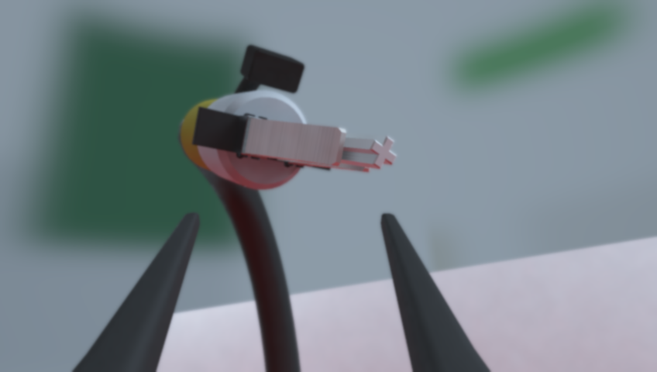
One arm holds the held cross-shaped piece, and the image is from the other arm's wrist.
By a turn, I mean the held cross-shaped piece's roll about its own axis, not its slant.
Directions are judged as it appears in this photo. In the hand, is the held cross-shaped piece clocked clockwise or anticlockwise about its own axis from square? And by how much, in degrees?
clockwise, 19 deg
